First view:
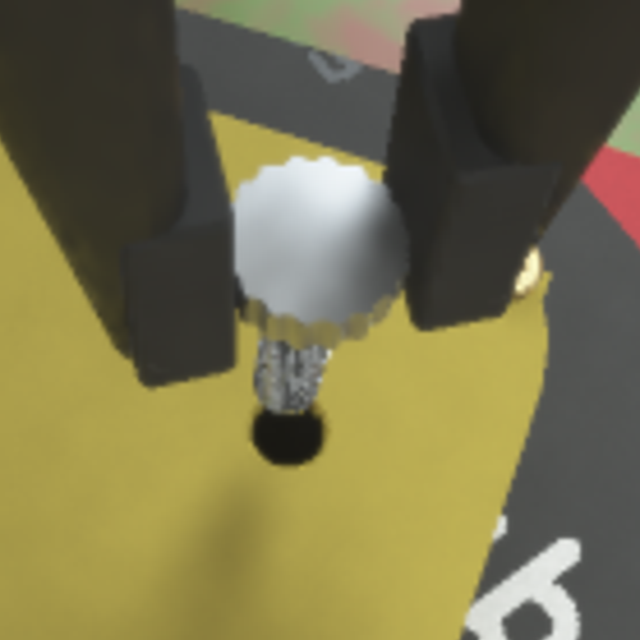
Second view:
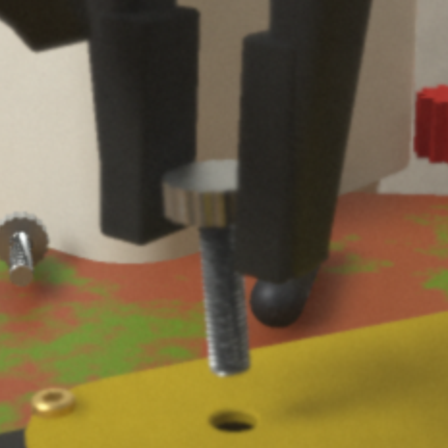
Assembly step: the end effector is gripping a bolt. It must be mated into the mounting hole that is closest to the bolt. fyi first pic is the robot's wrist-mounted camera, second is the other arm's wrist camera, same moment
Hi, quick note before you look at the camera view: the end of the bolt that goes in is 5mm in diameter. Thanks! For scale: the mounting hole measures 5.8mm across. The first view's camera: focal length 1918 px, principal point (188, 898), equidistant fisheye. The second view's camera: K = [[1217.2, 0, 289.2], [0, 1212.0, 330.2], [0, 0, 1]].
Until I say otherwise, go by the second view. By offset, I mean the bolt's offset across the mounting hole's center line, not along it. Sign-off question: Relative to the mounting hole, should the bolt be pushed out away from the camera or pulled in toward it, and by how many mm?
Out away from the camera, 1 mm

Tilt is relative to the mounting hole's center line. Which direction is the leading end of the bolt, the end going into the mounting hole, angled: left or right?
right

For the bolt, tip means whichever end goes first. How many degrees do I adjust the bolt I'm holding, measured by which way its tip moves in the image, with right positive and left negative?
-3°

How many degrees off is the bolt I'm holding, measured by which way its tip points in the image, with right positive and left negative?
3°
